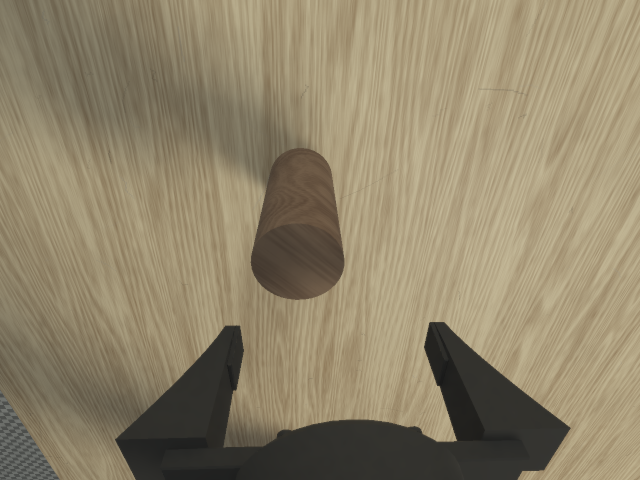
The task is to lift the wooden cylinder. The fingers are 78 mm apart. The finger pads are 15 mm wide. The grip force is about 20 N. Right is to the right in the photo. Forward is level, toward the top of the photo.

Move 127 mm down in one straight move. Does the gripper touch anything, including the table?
Yes.
